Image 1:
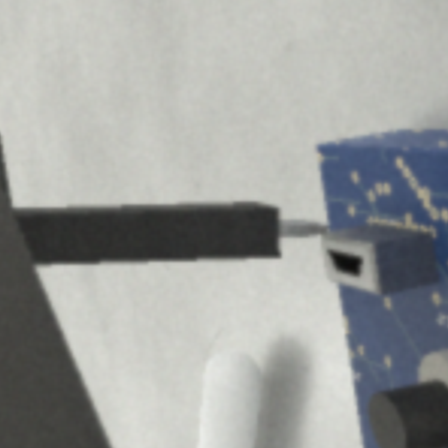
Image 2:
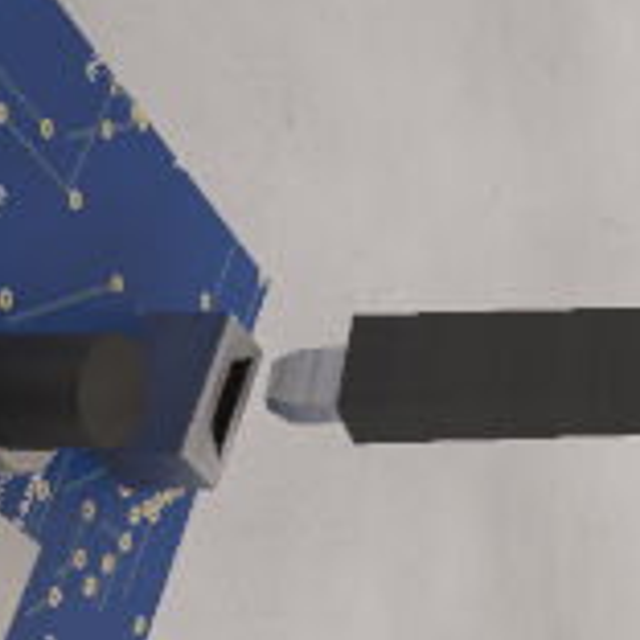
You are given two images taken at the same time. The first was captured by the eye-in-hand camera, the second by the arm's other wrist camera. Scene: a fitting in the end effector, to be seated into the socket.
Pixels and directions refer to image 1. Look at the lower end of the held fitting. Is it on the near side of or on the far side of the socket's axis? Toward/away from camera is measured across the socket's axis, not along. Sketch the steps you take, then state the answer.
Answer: Image 1: leading end at (322, 227), socket at (346, 263)
Image 2: leading end at (270, 381), socket at (229, 399)
Let g be the gap along the axis, d the offset away from image 1's camera, and s the offset downward in image 1
s ≈ -4.0 mm
In image 1 it looks 1.4 mm out along the axis: 0.9 g + 0.44 d + 0.01 s = 1.4
In image 2 it looks -1.2 mm across the axis (down is positive): -0.95 d - 0.31 s = -1.2
Solving: g = 0.3 mm, d = 2.6 mm
=> far side
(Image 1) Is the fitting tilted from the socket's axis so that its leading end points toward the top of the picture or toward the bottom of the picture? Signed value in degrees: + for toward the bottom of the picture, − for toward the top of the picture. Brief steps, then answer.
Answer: Leading end at (322, 227)
20 mm back along its center line: (129, 232)
If it were straight, that would be at (137, 262)
The difference has a component of 31.0 px toward the top of the picture
At about 9.96 px/mm, that's 31.0 / 9.96 = 3.1 mm
Its tail end leans asin(3.1 / 20) = 9° that way, so its leading end points toward the bottom of the picture
=> +9
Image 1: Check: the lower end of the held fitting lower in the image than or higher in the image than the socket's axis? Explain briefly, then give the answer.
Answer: Leading end at (322, 227), socket at (346, 263)
Gap along the axis ≈ 0.4 mm
Pushed straight in, it lands at (325, 226)
Its miss has a component of 40.0 px toward the top of the picture
Scale that way ≈ 9.95 px/mm
Offset = 40.0 / 9.95 = 4.0 mm
=> higher
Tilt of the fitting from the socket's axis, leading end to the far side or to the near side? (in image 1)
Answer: near side
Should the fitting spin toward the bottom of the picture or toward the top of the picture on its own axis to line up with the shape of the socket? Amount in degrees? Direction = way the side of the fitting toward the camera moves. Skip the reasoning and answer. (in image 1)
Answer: 0 deg
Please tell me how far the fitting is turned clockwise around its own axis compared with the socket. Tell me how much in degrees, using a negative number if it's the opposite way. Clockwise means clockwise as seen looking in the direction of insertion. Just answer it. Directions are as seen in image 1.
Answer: 0
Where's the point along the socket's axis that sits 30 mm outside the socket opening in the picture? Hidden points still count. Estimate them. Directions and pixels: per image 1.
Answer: (58, 320)
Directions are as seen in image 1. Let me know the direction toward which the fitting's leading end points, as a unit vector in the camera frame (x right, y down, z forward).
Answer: [1.00, -0.02, 0.07]
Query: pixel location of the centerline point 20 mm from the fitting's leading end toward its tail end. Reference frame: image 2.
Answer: (561, 373)
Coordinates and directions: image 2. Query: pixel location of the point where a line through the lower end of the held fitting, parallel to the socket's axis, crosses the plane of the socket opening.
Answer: (265, 381)
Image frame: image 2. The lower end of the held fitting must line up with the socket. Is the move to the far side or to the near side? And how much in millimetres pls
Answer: near side, 4.6 mm
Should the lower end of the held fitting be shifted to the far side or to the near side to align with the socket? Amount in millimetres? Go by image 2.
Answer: near side, 4.6 mm
